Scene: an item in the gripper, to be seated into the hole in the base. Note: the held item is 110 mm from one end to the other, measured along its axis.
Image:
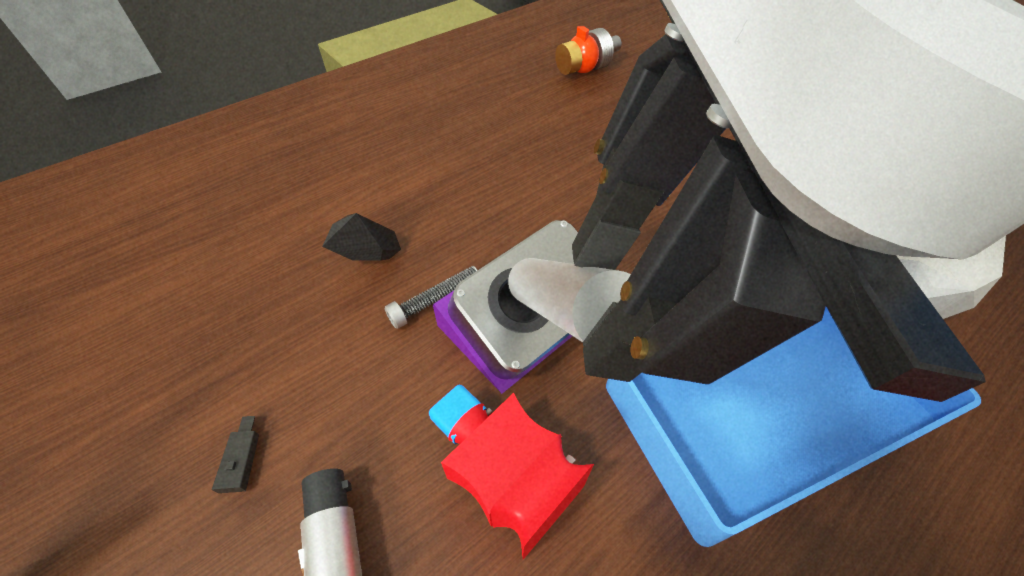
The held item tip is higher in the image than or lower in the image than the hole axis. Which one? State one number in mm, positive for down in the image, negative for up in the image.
-5.3
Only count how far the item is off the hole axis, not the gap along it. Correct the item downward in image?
Yes
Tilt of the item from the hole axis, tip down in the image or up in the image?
up
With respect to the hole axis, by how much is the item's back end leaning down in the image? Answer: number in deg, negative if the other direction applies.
25
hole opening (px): [522, 299]
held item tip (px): [531, 281]
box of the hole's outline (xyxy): [500, 277, 543, 320]
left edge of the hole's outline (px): [500, 297]
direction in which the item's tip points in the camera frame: [-0.17, -0.09, 0.98]
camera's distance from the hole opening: 25.0 cm
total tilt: 26 degrees
